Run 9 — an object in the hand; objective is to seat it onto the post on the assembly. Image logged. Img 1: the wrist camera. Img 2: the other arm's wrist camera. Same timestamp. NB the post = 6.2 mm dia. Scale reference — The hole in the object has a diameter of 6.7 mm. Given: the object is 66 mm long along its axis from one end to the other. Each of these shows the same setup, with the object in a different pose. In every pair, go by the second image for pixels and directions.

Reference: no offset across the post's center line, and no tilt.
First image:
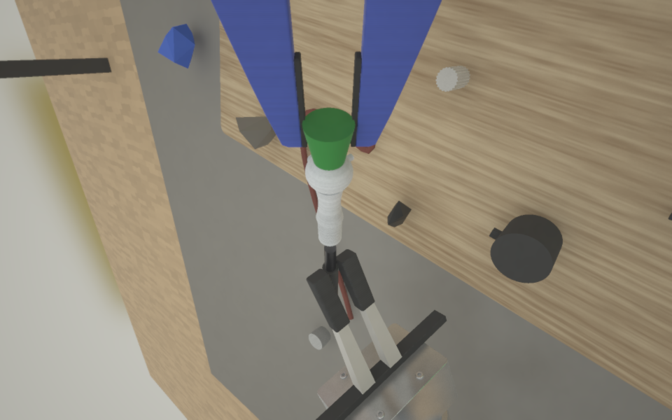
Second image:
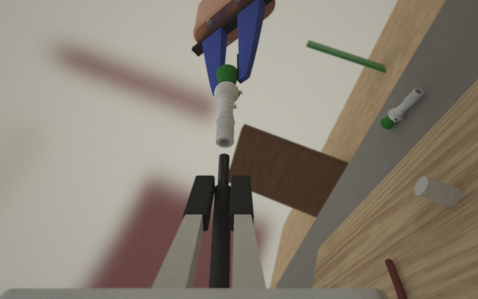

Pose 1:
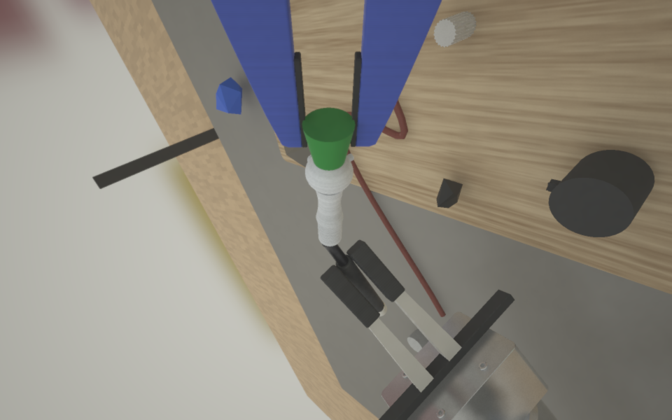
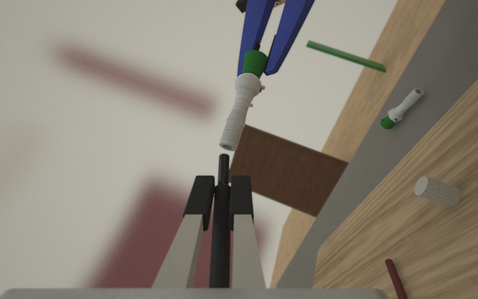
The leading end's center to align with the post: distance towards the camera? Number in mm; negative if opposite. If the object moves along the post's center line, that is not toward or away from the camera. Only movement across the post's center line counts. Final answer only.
-2.8

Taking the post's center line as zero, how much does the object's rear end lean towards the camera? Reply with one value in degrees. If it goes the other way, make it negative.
17

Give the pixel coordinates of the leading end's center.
(227, 147)
